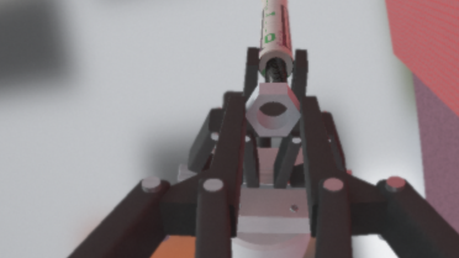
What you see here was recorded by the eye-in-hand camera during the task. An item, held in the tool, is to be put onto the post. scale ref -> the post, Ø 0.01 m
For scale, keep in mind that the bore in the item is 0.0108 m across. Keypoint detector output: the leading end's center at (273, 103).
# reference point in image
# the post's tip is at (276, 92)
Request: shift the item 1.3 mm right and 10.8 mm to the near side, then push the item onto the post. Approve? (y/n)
No. That move goes the wrong way. Move the item 1.3 mm right and 10.8 mm to the far side. Then push it straight on.

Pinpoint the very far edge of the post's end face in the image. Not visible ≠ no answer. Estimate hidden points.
(276, 102)

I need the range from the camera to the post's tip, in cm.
19.0 cm

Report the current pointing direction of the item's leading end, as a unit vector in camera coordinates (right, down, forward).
[-0.01, -0.34, 0.94]

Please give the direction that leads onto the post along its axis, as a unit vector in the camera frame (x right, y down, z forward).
[-0.01, -0.34, 0.94]

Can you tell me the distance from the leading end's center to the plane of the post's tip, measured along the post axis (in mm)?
28.1 mm

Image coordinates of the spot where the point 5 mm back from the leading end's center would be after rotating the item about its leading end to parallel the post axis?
(273, 110)

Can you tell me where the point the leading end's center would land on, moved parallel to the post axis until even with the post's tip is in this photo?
(273, 68)
